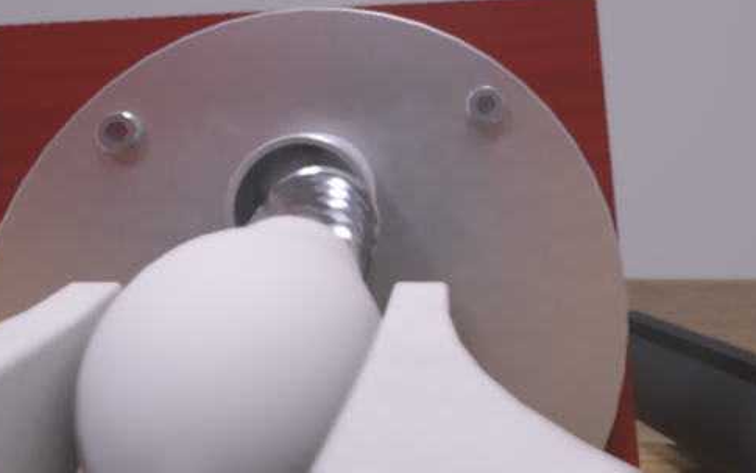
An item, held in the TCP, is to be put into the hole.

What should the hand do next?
Swing the item's back end 7.1° right and 19.0° up in the image, pivoting on its leading end. Move the item 3.7 mm left and 1.5 mm up in the image. Then slide it straight in.
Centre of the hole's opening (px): (298, 207)
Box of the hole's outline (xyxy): [233, 143, 362, 272]
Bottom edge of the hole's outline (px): (296, 272)
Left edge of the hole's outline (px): (233, 208)
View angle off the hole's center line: 8.4°
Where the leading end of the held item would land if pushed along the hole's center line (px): (324, 217)
